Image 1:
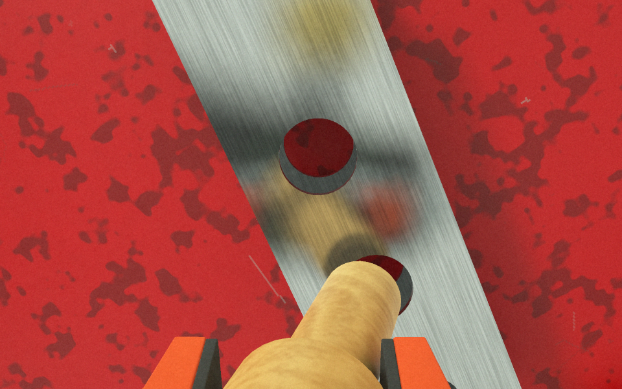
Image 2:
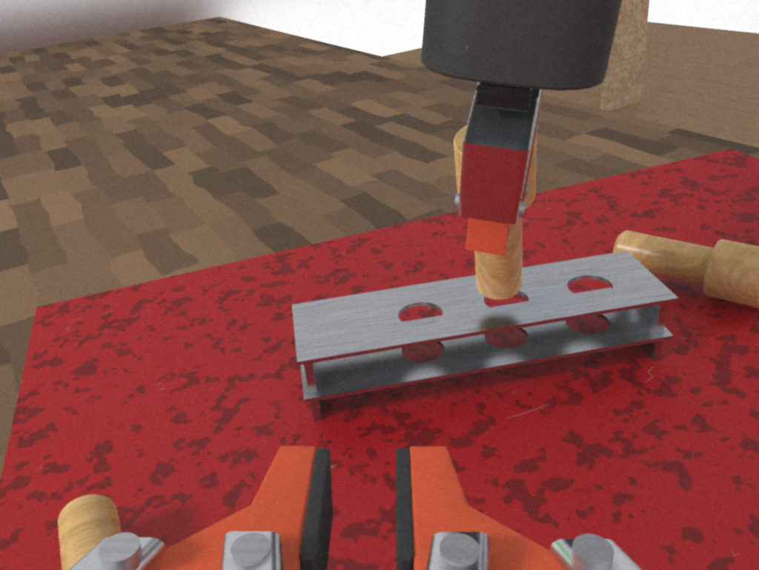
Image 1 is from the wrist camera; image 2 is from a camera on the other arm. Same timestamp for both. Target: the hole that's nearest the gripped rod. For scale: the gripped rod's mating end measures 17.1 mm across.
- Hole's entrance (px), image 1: (376, 289)
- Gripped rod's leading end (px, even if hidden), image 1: (363, 293)
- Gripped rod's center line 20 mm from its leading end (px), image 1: (343, 337)
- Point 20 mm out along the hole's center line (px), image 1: (384, 330)
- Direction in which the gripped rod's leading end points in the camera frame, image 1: [0.27, -0.27, 0.93]
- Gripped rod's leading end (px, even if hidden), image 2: (499, 287)
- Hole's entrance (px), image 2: (506, 299)
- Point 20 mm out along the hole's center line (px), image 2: (505, 254)
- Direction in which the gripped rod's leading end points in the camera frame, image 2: [0.14, 0.72, 0.68]
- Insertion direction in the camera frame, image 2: [0.09, 0.87, 0.49]
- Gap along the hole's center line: 7.4 mm
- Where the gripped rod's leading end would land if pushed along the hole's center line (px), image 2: (499, 303)
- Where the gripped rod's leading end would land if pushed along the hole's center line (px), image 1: (361, 280)

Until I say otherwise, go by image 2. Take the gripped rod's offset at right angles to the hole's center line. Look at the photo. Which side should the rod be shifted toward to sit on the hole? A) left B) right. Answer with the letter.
B

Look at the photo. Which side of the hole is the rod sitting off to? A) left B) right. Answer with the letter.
A

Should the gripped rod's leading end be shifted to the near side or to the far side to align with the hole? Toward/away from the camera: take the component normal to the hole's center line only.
Far side

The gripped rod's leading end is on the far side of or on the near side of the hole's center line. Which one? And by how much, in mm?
3.2 mm to the near side

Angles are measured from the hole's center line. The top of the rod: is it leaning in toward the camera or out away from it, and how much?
In toward the camera, 14.4 degrees

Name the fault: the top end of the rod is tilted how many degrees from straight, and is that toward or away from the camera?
14.4 degrees toward the camera
